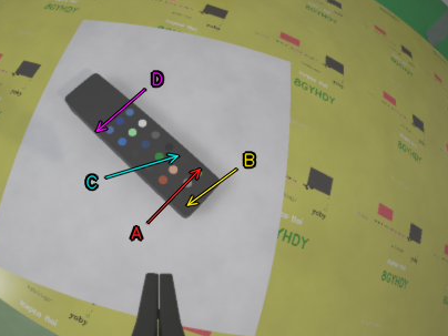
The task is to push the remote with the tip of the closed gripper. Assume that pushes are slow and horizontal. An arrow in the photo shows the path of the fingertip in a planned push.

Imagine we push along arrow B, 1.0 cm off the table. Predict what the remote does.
It slides, and turns clockwise by about 20° (seen from above).
